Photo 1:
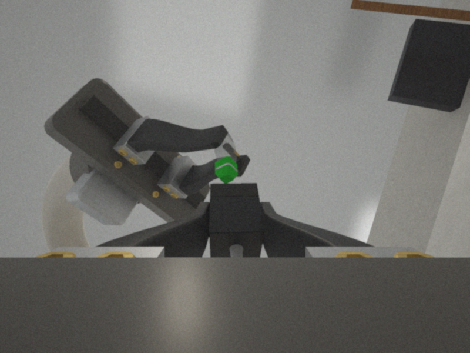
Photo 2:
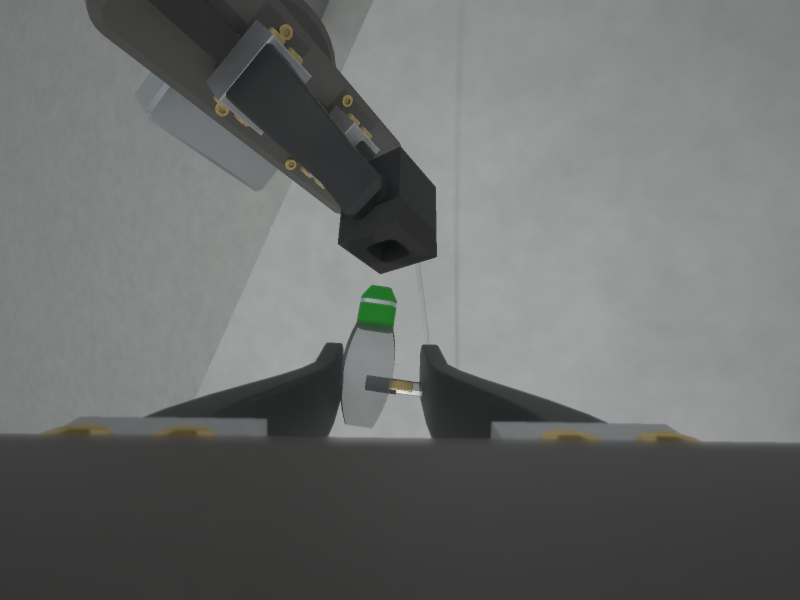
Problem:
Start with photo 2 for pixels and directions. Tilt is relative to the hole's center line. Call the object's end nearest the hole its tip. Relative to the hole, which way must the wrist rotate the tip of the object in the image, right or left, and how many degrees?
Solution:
Left, 6 degrees
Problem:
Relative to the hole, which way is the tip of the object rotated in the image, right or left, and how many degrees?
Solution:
Right, 6 degrees
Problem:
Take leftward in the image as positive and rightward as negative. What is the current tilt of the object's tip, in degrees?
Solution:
-6°
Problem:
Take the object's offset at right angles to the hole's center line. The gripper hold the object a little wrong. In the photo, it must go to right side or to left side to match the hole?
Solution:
Right side
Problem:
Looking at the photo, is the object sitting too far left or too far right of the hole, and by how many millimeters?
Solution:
Too far left, 1.4 mm
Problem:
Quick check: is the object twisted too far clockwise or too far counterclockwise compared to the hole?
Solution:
clockwise
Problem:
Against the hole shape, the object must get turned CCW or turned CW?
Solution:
CCW
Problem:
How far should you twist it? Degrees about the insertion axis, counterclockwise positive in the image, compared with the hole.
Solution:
+36
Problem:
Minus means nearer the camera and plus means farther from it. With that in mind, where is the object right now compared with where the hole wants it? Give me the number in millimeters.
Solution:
-1.8 mm
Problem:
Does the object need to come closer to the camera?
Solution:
No.
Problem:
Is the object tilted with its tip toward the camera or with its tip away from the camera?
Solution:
It's tilted 4° with its tip toward the camera.
